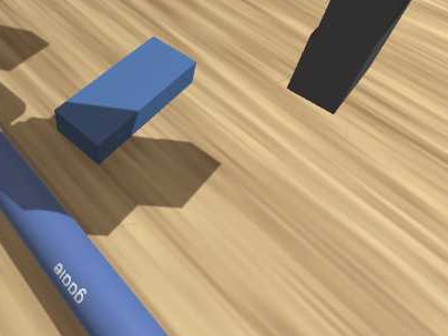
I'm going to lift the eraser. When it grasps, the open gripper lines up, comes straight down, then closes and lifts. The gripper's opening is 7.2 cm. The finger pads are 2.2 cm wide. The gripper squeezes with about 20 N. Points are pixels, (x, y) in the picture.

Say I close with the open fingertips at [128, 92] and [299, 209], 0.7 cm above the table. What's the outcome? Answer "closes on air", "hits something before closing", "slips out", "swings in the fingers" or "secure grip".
hits something before closing
